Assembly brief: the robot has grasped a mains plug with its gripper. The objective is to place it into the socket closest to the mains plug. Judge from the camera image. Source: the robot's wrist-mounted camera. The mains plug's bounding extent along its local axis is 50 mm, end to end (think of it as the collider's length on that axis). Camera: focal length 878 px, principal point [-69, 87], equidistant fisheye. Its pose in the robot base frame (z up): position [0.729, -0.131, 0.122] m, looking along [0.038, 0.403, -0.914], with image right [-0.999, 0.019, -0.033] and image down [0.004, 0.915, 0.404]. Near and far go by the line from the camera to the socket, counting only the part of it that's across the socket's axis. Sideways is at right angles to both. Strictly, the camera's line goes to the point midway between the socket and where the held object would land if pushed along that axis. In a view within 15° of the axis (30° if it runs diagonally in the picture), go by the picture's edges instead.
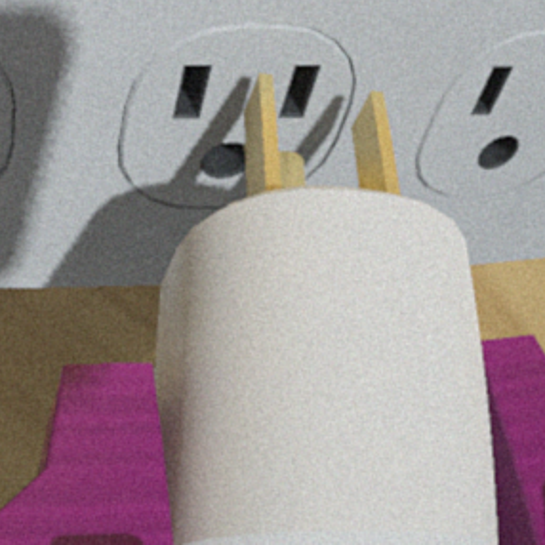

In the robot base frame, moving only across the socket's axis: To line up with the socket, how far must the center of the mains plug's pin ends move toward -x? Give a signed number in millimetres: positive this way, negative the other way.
-6
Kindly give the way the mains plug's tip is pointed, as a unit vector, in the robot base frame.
[-0.17, -0.42, -0.89]
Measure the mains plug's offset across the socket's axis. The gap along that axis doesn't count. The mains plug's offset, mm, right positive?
7 mm
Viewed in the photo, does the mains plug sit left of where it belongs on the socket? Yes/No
No
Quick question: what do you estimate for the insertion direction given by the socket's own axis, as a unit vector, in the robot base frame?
[0.00, -0.32, -0.95]
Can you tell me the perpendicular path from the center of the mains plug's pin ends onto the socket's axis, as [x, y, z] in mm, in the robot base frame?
[6.2, 2.1, -0.7]
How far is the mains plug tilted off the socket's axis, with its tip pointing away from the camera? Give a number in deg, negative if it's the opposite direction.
-1
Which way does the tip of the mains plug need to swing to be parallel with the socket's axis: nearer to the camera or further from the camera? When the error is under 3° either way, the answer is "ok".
ok
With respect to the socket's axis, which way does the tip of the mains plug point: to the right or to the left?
right
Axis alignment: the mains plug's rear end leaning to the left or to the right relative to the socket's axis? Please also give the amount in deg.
left, 12°
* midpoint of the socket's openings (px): [237, 125]
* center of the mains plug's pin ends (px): [298, 129]
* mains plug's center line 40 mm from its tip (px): [312, 482]
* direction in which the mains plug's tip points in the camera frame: [0.19, -0.74, 0.64]
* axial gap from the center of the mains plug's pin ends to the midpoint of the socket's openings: 3 mm
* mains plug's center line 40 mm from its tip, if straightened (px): [402, 461]
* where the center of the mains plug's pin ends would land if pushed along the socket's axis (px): [292, 110]
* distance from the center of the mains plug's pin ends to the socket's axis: 7 mm
